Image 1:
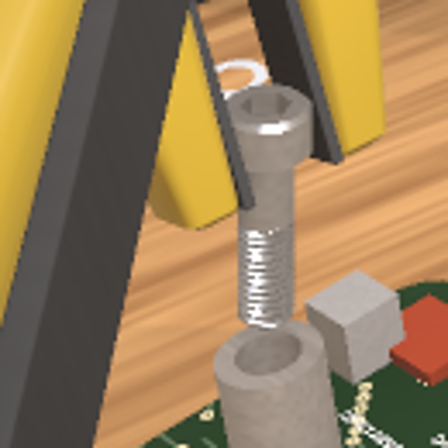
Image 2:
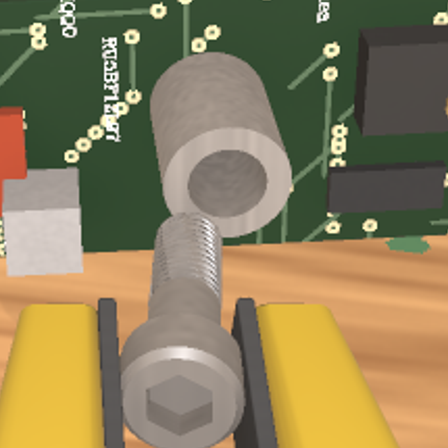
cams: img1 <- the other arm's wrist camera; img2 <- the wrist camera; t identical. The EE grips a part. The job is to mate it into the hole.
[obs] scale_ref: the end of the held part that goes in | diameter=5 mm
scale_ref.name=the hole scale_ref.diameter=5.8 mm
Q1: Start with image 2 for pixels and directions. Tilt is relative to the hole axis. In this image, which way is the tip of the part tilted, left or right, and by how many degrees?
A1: Right, 6.3 degrees

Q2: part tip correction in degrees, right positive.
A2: -6.3

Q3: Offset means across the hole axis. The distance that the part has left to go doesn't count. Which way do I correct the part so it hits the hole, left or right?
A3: right

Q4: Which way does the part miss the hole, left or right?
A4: left

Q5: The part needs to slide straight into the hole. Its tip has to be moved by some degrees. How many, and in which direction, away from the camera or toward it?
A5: 6.1 degrees, toward the camera.

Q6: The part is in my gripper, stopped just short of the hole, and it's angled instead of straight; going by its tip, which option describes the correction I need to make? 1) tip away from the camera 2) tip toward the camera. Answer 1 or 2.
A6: 2

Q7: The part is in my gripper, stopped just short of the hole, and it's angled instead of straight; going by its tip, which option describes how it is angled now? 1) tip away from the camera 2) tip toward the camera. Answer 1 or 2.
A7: 1

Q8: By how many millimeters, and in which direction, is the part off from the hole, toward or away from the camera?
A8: 3.7 mm away from the camera

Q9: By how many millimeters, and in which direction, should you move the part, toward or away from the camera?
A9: 3.7 mm toward the camera
